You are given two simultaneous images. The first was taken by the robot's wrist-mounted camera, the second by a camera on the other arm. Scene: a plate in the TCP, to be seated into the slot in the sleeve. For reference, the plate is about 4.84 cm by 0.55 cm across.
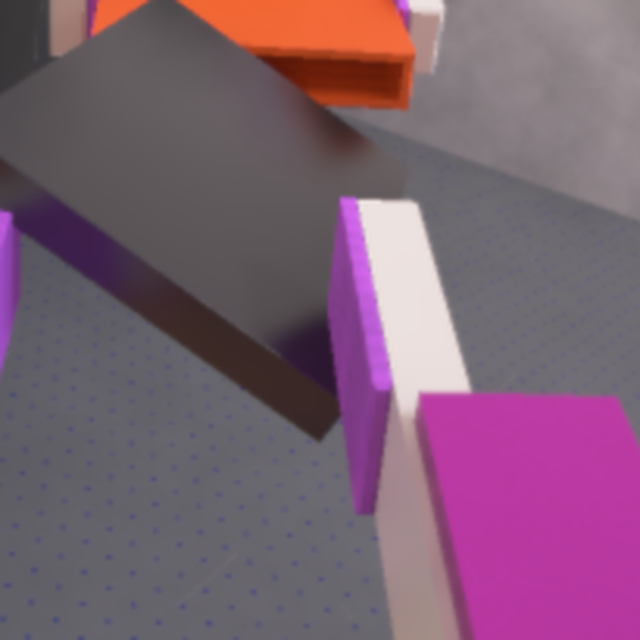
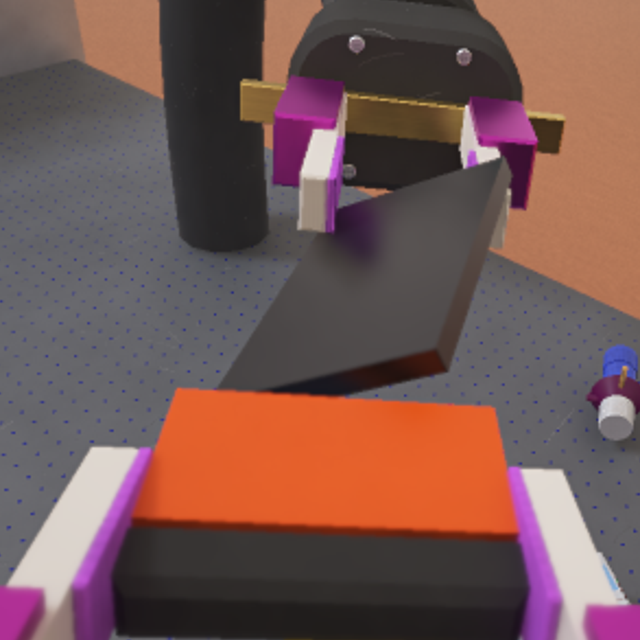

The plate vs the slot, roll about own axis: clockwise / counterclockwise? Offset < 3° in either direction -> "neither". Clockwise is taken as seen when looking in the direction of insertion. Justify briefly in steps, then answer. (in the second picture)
Across its tip, its midline runs from [315, 376] to [329, 400]
Matched to the slot, that would run from [322, 376] to [322, 400]
So it's rolled about 30° clockwise
Final answer: Clockwise
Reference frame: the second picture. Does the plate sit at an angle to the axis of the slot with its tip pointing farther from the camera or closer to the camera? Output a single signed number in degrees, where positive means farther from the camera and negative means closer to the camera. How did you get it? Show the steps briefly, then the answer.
Tip at [322, 388]
50 mm back along its center line: [390, 252]
If it were straight, that would be at [333, 272]
The difference has a component of 28.9 px closer to the camera
At about 4.03 px/mm, that's 28.9 / 4.03 = 7.2 mm
Its tail end leans asin(7.2 / 50) = 8° that way, so its tip points farther from the camera
Final answer: 8
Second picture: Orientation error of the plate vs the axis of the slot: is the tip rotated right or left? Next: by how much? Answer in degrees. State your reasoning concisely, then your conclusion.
Tip at [322, 388]
50 mm back along its center line: [390, 252]
If it were straight, that would be at [333, 272]
The difference has a component of 54.0 px right
At about 4.42 px/mm, that's 54.0 / 4.42 = 12.2 mm
Its tail end leans asin(12.2 / 50) = 14° that way, so its tip points left
Final answer: 14° left
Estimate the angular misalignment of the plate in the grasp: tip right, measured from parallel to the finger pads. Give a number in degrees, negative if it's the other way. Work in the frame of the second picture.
-13
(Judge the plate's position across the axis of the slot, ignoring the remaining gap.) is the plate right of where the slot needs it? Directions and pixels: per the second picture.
no
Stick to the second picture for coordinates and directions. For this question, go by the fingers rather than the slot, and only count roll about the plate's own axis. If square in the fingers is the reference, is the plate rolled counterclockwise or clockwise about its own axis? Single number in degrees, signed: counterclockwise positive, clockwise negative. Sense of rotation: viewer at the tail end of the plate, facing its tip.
-30
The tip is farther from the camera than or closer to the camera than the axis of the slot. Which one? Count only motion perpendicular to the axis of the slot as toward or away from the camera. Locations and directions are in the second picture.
Closer
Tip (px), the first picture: [277, 92]
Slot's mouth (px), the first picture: [254, 74]
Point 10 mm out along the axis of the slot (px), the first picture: [257, 98]
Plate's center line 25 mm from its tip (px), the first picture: [247, 135]
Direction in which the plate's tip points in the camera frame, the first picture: [0.11, -0.23, 0.97]
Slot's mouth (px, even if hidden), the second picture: [337, 422]
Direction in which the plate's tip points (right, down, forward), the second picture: [-0.18, 0.58, -0.79]
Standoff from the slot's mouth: 9.5 mm
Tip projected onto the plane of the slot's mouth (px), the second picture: [319, 417]
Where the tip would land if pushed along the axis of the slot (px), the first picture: [274, 70]
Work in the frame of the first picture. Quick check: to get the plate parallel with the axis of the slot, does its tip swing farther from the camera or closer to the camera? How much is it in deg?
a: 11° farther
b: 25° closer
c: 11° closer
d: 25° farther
c
